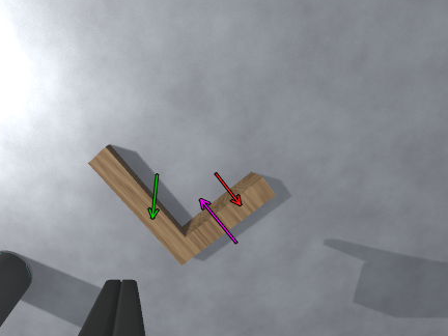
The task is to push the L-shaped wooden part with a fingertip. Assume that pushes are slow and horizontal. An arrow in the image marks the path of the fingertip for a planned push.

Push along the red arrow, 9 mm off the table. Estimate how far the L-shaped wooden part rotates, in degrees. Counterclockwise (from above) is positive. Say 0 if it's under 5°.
-15
